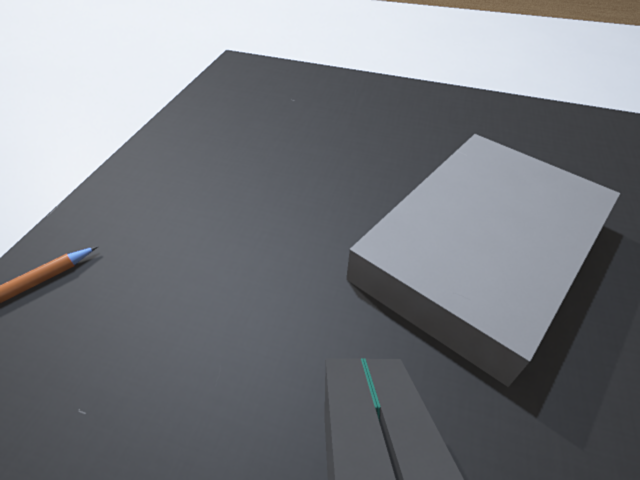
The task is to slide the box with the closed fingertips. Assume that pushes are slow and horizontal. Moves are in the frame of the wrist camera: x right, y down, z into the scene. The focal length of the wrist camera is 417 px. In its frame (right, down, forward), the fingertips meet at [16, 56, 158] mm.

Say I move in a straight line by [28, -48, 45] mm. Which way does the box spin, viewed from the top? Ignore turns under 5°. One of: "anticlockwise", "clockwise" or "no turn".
clockwise

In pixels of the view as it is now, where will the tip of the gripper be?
[409, 257]

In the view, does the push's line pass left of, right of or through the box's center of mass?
Left of it
